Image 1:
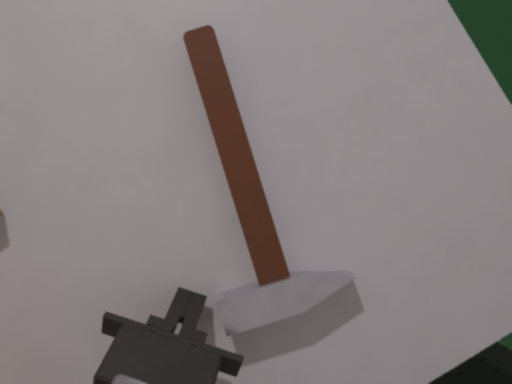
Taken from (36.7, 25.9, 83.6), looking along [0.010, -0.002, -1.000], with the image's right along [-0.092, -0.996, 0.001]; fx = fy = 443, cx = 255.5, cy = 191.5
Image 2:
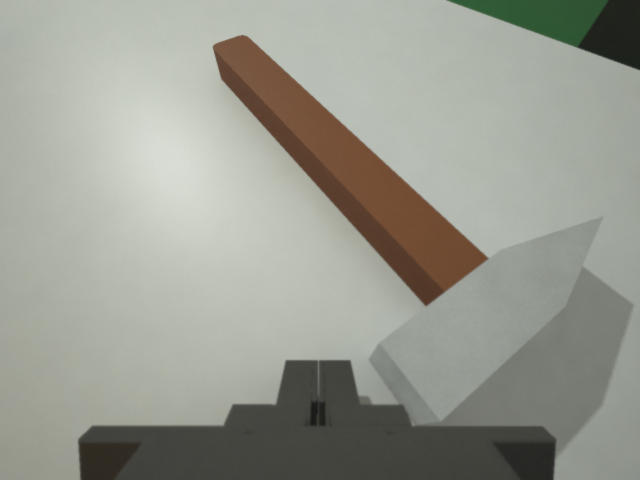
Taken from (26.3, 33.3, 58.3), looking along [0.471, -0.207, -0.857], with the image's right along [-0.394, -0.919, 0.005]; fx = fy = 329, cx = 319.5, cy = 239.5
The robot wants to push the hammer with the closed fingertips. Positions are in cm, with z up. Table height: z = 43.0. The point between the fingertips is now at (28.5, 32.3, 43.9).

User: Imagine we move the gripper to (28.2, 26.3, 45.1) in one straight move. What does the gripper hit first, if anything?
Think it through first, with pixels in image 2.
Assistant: Path of the gripper's tip: (318, 370) to (455, 311)
Height above the table: 0.9 cm to 2.1 cm
After 1.0 cm, a finger hits the hammer at (372, 352).
Answer: The hammer

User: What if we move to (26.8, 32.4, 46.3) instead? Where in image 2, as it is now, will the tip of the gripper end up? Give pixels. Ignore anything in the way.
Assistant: (336, 407)
